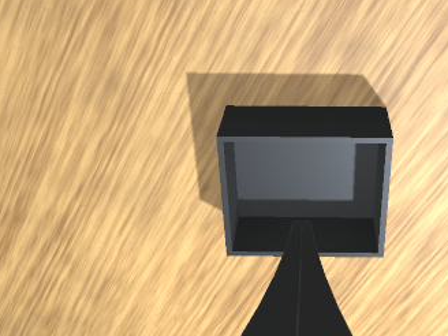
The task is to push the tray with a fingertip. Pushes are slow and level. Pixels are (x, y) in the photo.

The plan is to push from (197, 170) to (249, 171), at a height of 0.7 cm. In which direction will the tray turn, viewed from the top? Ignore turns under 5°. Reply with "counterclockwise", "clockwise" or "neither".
neither
